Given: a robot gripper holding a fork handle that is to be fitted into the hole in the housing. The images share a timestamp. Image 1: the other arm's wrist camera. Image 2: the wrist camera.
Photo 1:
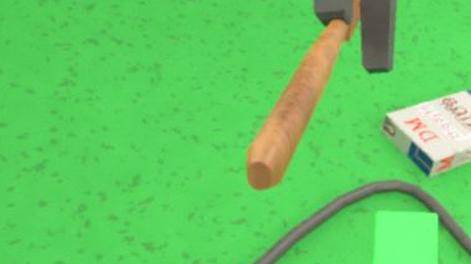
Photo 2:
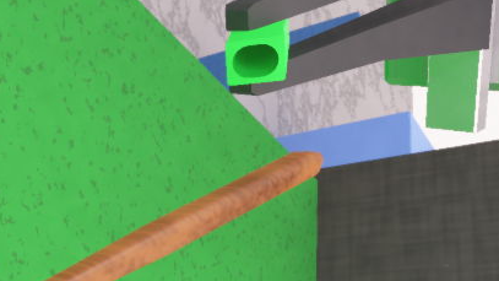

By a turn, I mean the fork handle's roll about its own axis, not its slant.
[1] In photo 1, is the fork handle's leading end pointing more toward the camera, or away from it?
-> toward
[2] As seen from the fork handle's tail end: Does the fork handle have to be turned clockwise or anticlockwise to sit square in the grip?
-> clockwise
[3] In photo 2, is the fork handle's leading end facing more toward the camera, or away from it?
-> away
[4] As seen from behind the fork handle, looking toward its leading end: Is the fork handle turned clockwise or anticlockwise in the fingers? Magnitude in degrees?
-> anticlockwise, 27°
